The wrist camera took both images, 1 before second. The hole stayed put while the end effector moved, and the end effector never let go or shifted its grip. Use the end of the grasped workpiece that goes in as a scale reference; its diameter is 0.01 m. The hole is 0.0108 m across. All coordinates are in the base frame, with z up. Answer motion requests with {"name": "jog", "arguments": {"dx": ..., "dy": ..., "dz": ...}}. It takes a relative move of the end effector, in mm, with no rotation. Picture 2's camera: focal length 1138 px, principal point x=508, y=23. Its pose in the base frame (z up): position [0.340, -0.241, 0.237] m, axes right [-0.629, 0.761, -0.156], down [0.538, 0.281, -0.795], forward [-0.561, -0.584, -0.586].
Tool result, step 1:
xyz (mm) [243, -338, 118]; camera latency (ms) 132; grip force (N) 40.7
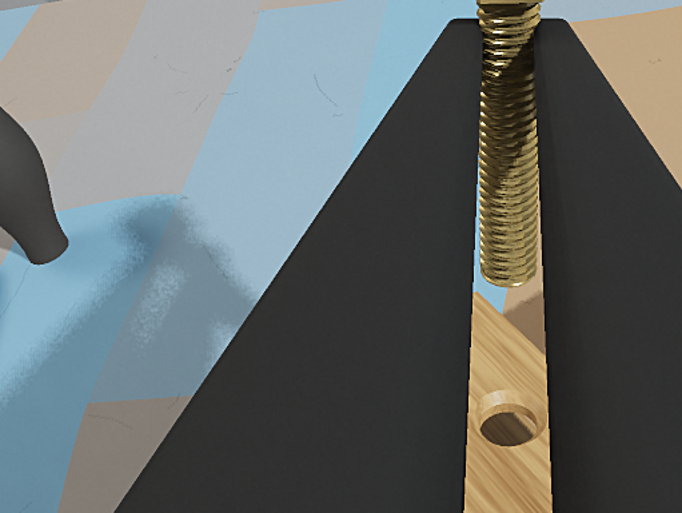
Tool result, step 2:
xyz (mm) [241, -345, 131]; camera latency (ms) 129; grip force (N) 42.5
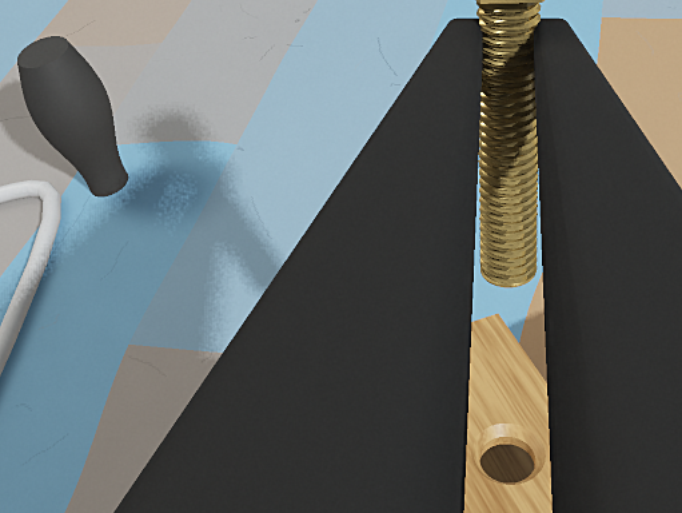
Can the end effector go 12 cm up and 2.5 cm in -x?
{"name": "jog", "arguments": {"dx": -25, "dy": 0, "dz": 120}}
